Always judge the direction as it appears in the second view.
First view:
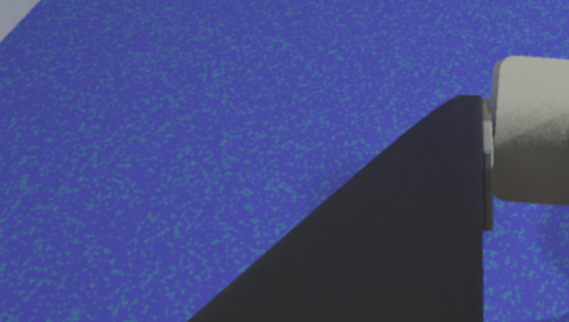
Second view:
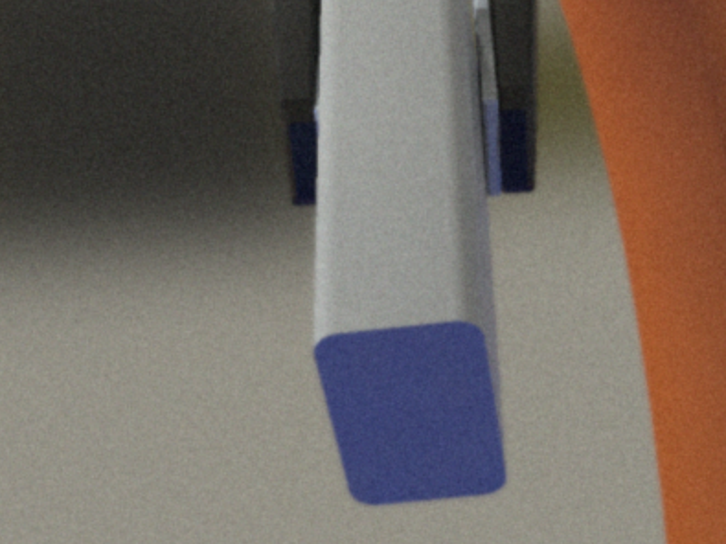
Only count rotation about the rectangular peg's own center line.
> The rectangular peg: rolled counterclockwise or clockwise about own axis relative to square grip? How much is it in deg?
counterclockwise, 4 degrees
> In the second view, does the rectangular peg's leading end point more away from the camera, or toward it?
toward
